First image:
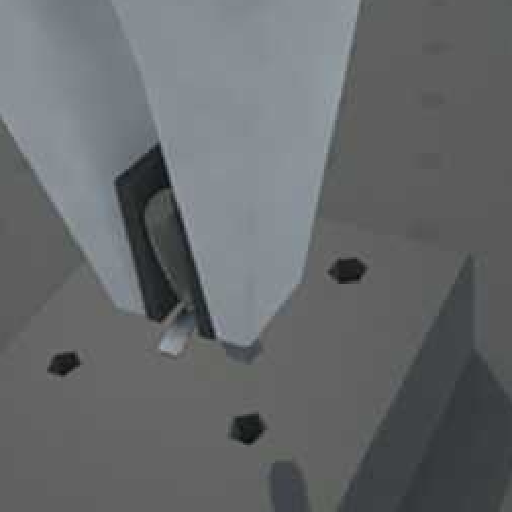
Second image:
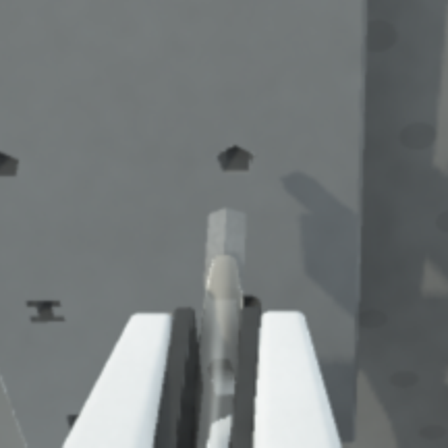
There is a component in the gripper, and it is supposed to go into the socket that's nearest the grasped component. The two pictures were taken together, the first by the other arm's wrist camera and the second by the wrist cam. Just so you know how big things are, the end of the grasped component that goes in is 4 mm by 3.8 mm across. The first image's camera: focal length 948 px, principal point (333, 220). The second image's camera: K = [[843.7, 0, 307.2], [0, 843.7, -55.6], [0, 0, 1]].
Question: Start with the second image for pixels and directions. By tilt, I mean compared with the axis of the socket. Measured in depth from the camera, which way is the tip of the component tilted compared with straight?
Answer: Toward the camera

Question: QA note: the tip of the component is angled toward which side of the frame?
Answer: Left

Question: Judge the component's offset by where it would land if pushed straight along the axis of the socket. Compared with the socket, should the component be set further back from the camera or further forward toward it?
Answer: Further back

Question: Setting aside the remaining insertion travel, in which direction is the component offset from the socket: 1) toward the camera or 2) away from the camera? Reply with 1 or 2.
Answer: 1
